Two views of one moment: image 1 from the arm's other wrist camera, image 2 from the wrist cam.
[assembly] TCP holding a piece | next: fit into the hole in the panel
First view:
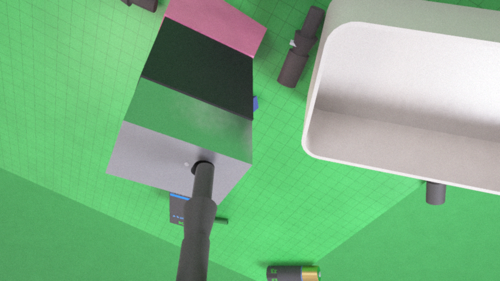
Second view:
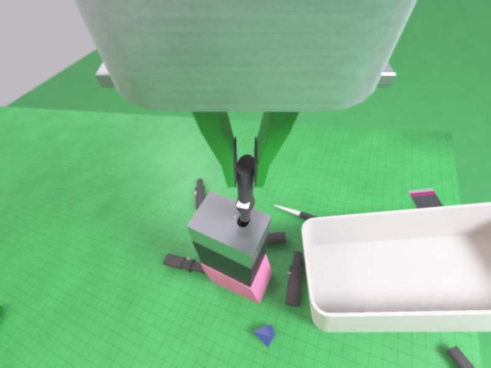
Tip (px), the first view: [204, 170]
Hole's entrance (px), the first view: [202, 169]
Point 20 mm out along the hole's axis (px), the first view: [197, 208]
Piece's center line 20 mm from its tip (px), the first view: [199, 210]
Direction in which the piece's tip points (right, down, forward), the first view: [0.00, -0.72, 0.70]
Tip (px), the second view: [245, 216]
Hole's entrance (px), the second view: [243, 220]
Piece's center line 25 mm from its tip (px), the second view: [245, 198]
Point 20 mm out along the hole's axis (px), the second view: [243, 207]
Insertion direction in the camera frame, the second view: [0.00, 0.58, 0.81]
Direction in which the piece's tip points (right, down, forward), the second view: [0.00, 0.58, 0.81]
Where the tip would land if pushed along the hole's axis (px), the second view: [245, 217]
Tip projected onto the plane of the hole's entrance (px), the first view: [205, 165]
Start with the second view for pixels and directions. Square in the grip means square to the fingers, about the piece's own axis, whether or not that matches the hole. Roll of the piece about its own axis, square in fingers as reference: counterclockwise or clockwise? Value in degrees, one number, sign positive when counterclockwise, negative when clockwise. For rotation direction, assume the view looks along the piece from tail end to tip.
-13
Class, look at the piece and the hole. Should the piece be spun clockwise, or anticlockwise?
clockwise
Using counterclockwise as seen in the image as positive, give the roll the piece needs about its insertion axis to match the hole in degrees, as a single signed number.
-12
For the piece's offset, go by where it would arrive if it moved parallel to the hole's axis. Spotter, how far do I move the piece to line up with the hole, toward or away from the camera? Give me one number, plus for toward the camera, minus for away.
+2.4 mm
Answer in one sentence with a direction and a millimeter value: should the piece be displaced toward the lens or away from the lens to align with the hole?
It should be displaced 2.4 mm toward the lens.
